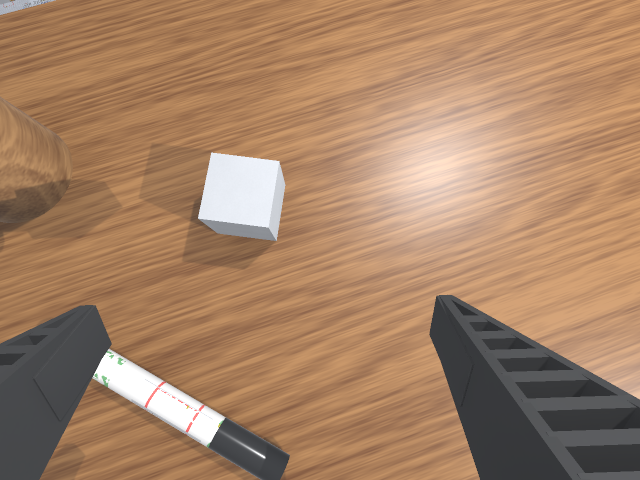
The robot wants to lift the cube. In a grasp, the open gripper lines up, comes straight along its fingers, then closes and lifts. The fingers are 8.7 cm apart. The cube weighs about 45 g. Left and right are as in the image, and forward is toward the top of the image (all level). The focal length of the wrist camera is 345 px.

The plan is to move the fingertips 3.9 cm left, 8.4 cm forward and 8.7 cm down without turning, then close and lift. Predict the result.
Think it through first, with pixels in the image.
Open fingertips: (145, 160) and (302, 157)
Their height above the table: 3.0 cm
Way in: clear.
The fingers overlap it by 1.5 cm from their tips.
Width at the pads: 3.7 cm
Once gripped, the pads press on it head-on.
Weight: about 45 g
Center of mass: (246, 199)
The pads can hold that.
Answer: It's held firmly, and lifts cleanly.
